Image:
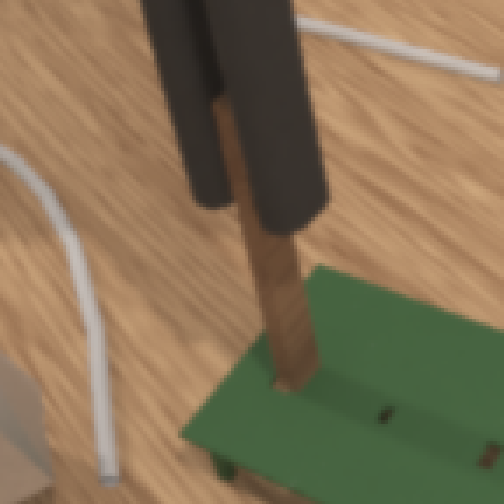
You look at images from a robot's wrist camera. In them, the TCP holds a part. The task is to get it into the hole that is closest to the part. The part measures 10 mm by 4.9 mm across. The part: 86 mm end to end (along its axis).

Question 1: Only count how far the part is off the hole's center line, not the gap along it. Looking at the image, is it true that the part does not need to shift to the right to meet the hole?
Yes
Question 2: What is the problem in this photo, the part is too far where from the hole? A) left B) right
B
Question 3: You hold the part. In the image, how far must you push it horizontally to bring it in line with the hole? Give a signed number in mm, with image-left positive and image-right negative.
+2.6 mm
